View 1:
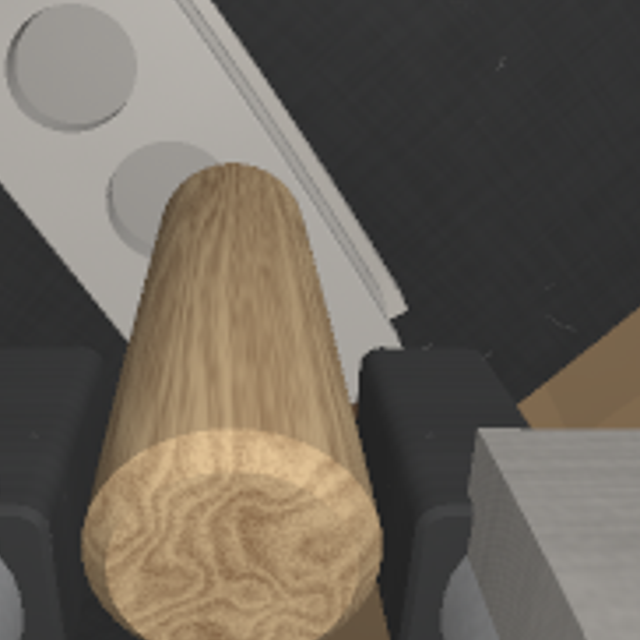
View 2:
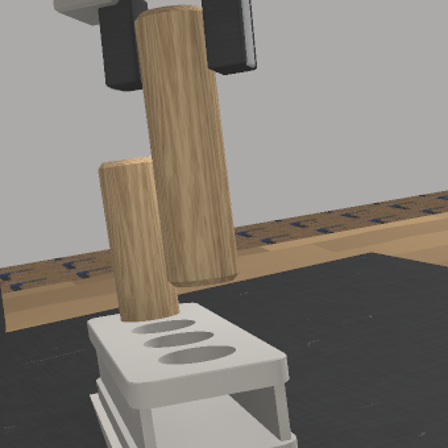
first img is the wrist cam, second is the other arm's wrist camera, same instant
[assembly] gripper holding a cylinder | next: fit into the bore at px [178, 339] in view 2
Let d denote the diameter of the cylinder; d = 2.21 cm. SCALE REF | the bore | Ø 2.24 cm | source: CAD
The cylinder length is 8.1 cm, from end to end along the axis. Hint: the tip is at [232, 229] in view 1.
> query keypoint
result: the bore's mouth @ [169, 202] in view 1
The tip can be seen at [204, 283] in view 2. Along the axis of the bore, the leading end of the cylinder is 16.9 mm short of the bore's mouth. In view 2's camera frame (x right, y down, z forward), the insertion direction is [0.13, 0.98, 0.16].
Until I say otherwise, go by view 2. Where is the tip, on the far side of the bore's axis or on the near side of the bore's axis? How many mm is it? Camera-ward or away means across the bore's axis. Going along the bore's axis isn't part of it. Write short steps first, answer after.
View 2: tip at [204, 283], bore at [178, 339]
View 1: tip at [232, 229], bore at [169, 202]
Let g be the gap along the axis, d the offset away from view 2's camera, and s the offset to the right in view 2
s ≈ 10.4 mm
In view 2 it looks 16.0 mm out along the axis: 0.98 g + 0.18 d = 16.0
In view 1 it looks 2.0 mm out along the axis: 0.31 g - 0.76 d - 0.57 s = 2.0
Solving: g = 17.0 mm, d = -3.5 mm
Final answer: 3.5 mm to the near side

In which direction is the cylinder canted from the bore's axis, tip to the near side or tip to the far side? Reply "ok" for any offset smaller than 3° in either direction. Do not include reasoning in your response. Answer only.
ok

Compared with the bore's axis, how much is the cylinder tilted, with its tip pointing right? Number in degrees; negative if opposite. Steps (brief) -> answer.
Tip at [204, 283]
50 mm back along its center line: [183, 118]
If it were straight, that would be at [181, 118]
The difference has a component of 2.2 px right
At about 3.34 px/mm, that's 2.2 / 3.34 = 0.7 mm
Its tail end leans asin(0.7 / 50) = 1° that way, so its tip points left
Final answer: -1

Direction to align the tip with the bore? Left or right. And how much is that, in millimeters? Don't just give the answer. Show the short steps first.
Tip at [204, 283], bore at [178, 339]
Gap along the axis ≈ 16.9 mm
Pushed straight in, it lands at [211, 336]
Its miss has a component of 33.3 px right
Scale that way ≈ 3.21 px/mm
Offset = 33.3 / 3.21 = 10.4 mm
Final answer: 10.4 mm left

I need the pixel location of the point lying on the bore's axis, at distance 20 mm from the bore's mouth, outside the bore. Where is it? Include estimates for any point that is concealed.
[169, 276]

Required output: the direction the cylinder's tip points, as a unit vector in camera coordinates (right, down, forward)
[0.12, 0.98, 0.13]

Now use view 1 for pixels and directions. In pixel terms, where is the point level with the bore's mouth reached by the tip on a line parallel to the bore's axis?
[232, 197]
